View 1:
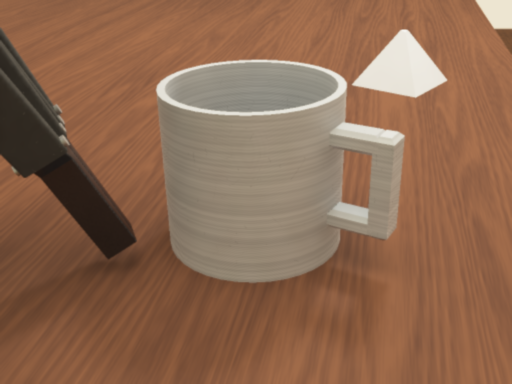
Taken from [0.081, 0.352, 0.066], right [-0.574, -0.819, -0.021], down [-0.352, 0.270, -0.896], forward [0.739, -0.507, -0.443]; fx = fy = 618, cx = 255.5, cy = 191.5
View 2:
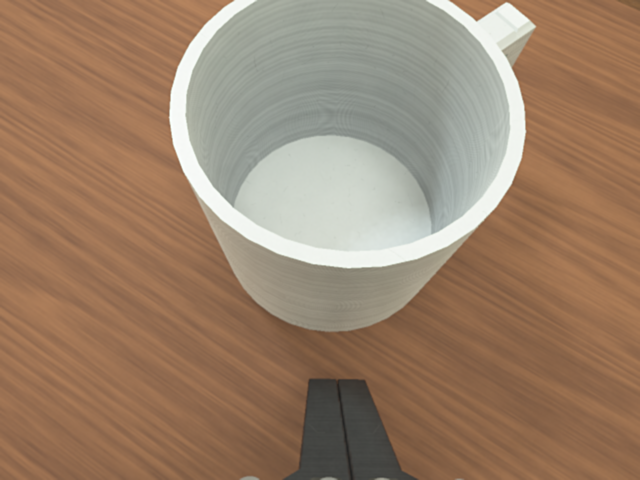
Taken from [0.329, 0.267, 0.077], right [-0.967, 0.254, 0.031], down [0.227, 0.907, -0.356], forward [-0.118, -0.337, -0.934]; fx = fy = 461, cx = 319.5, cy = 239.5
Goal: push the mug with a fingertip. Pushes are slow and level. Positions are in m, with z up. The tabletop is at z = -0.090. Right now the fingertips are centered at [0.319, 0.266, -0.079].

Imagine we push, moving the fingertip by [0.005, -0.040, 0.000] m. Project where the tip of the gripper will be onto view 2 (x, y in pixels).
[292, 287]

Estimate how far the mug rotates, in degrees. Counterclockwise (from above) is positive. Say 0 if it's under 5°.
-11

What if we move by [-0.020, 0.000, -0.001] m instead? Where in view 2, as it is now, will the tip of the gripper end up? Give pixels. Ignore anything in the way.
[394, 385]

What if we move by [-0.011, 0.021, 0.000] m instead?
[388, 464]
